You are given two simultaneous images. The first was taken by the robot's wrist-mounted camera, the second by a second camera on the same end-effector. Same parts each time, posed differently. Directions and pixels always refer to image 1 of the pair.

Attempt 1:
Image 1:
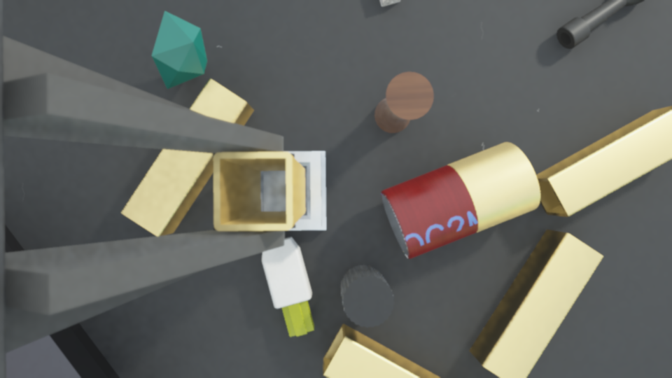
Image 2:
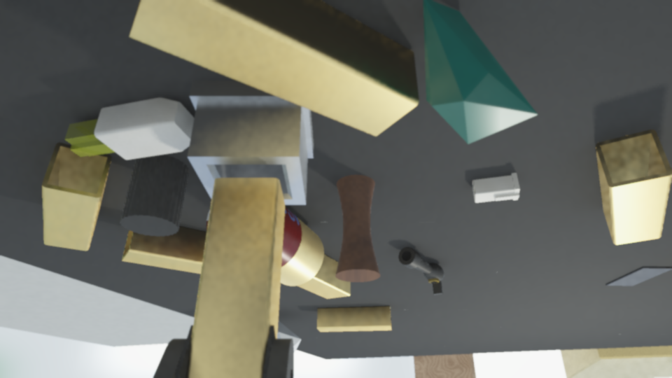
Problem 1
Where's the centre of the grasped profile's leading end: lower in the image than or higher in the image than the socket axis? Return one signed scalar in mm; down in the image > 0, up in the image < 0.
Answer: 0.0
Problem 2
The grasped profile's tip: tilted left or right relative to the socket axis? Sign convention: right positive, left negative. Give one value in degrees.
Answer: 0
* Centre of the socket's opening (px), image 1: [281, 191]
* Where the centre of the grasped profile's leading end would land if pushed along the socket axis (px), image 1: [281, 191]

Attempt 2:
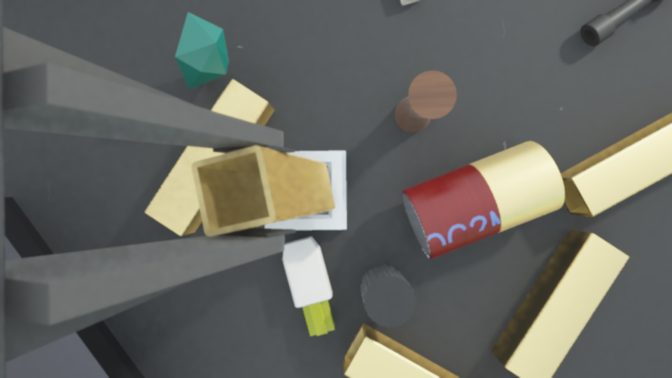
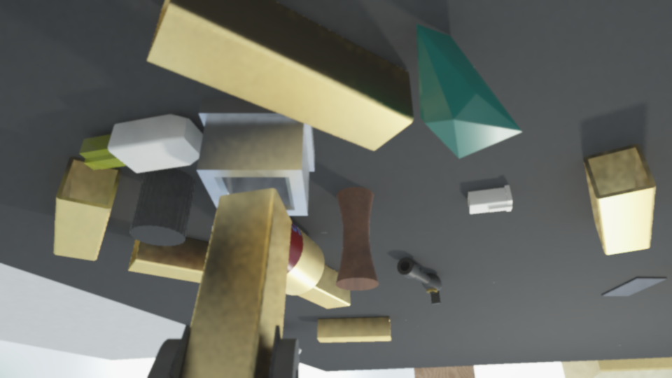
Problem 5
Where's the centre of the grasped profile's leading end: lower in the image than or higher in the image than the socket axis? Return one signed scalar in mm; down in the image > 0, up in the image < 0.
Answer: +0.1
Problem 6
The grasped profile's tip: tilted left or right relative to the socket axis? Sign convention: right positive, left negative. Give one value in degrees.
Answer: +12
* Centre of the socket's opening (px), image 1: [303, 190]
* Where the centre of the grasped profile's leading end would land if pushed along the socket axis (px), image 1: [308, 190]

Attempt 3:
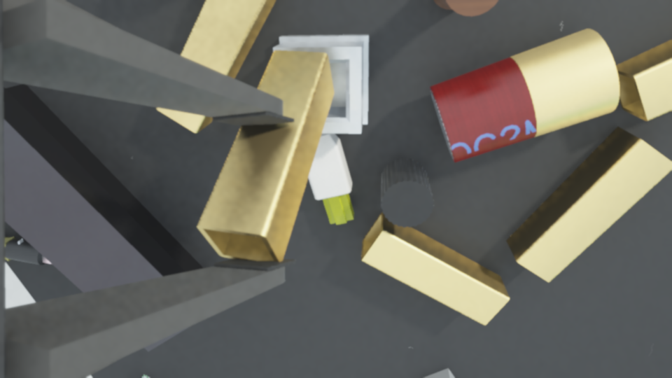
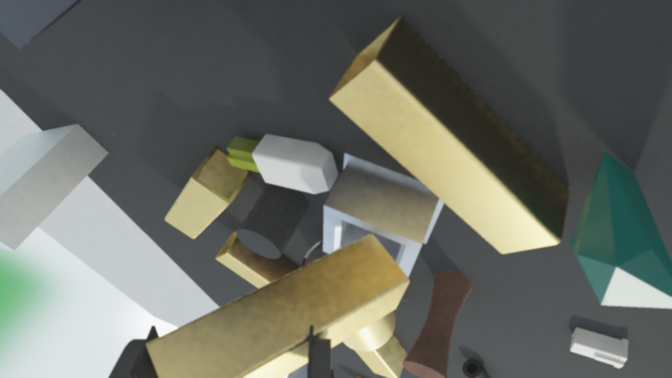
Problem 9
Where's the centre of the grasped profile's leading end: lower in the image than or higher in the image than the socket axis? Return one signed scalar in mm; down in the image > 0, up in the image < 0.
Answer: -8.2
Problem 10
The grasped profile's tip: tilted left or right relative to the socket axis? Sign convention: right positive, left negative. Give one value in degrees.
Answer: +8
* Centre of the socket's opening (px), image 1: [318, 91]
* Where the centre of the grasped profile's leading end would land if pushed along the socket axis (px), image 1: [308, 70]

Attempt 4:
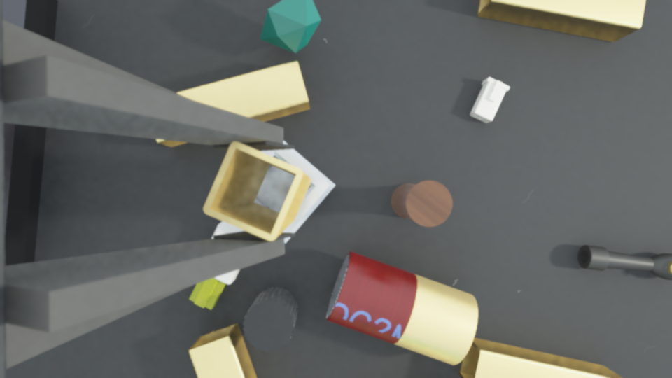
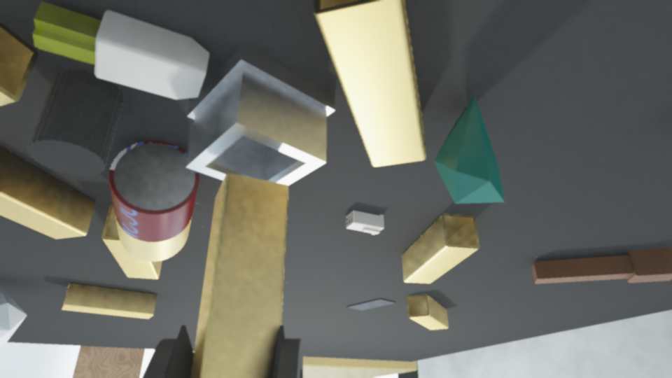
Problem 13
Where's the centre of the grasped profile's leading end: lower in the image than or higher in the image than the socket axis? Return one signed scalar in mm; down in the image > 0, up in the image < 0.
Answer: +1.0
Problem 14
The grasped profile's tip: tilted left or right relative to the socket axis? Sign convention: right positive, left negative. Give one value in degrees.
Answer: 0
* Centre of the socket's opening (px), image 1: [276, 189]
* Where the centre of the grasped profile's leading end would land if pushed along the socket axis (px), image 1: [282, 191]

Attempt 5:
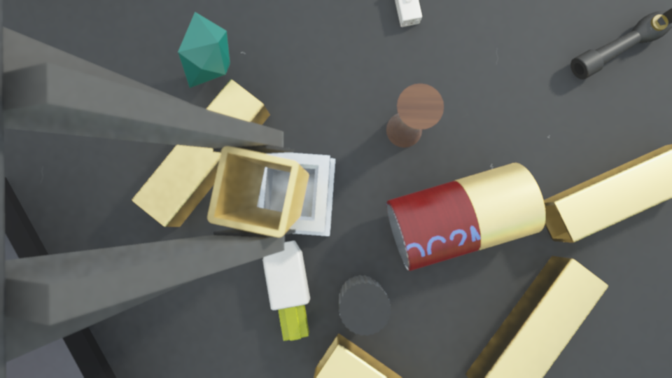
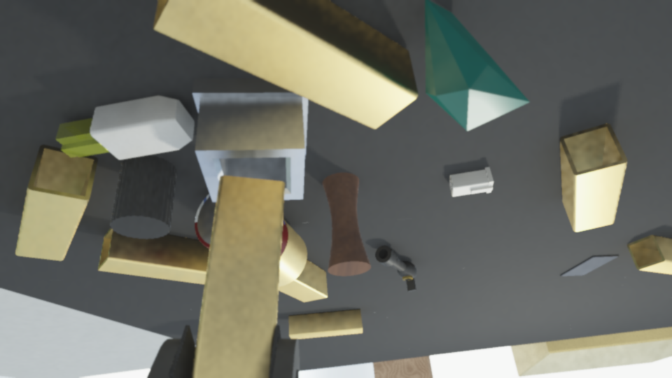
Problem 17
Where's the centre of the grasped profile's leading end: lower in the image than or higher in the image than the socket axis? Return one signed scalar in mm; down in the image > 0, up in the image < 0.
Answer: +0.7
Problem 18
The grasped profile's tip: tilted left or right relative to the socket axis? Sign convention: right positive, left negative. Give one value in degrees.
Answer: -2
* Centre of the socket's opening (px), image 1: [288, 190]
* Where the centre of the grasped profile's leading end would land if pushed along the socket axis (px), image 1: [283, 192]

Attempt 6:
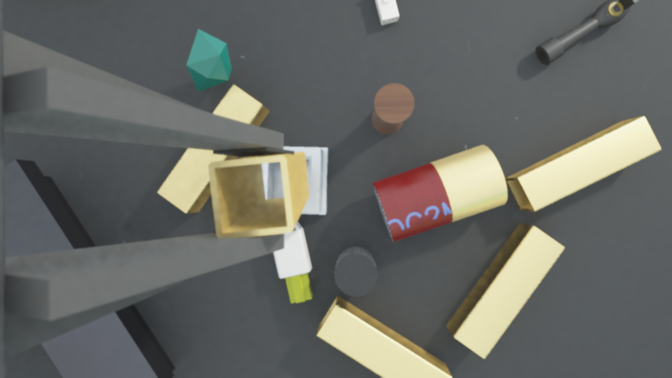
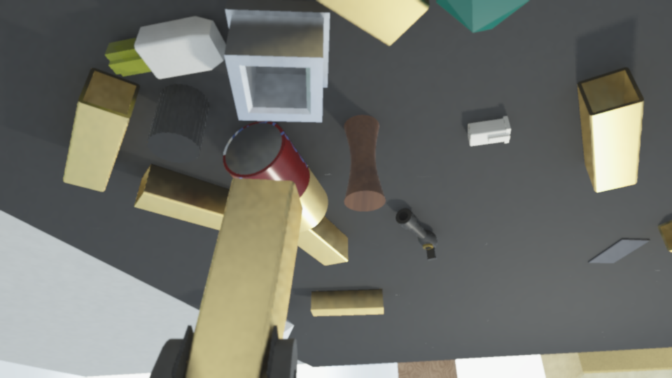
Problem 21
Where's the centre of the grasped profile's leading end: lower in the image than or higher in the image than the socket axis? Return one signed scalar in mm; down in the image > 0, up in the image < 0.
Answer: +0.4
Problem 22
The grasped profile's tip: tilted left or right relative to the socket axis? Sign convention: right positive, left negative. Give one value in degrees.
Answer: -3
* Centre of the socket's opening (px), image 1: [287, 179]
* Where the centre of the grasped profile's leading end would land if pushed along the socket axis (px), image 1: [296, 180]
